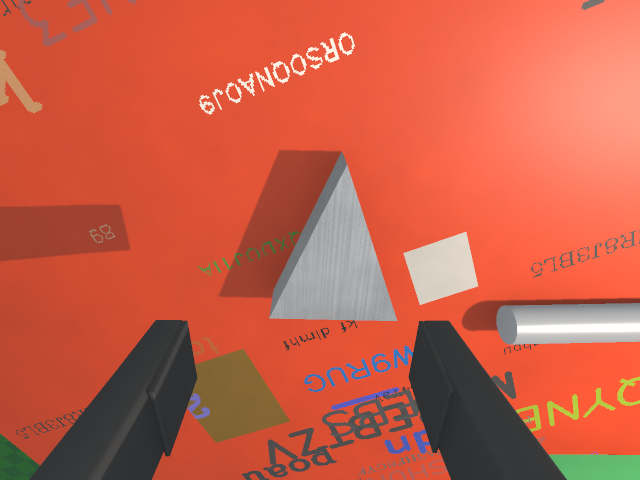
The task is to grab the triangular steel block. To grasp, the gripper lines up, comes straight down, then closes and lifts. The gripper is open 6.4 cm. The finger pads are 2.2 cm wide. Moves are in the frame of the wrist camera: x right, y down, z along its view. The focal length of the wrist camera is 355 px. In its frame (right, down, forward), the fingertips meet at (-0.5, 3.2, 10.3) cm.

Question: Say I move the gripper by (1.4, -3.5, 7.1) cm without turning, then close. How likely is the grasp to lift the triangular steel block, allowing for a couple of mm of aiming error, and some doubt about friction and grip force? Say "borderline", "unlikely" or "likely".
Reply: borderline
